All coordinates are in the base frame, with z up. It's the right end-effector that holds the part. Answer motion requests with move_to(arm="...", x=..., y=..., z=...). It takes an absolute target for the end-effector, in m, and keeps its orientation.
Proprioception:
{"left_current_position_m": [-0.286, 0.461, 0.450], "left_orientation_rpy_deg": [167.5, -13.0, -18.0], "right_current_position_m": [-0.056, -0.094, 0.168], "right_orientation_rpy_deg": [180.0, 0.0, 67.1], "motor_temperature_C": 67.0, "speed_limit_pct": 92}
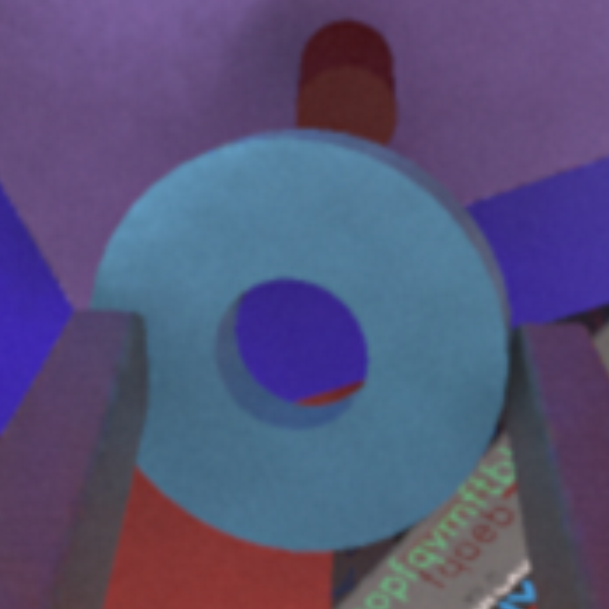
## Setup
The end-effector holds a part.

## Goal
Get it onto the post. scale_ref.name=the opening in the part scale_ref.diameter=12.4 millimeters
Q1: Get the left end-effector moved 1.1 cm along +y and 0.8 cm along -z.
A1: move_to(arm="left", x=-0.286, y=0.472, z=0.442)
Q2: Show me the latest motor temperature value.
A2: 67.0 C
